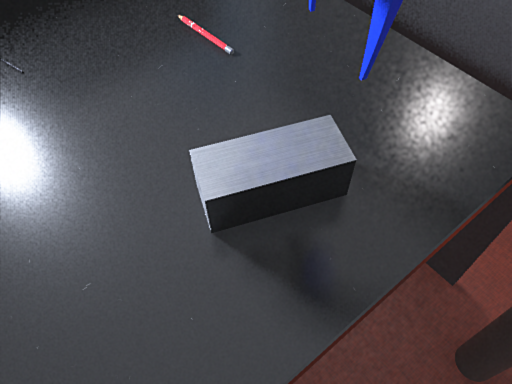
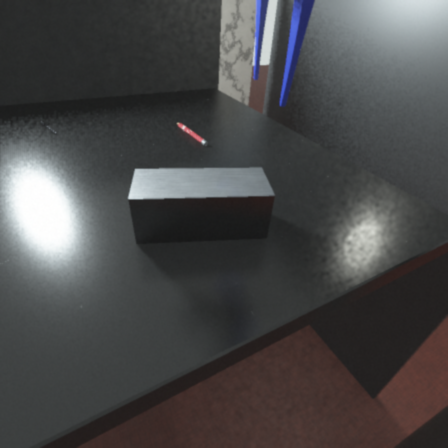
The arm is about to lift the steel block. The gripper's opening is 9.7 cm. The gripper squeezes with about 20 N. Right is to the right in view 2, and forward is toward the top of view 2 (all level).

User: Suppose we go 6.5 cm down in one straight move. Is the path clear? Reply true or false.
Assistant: true
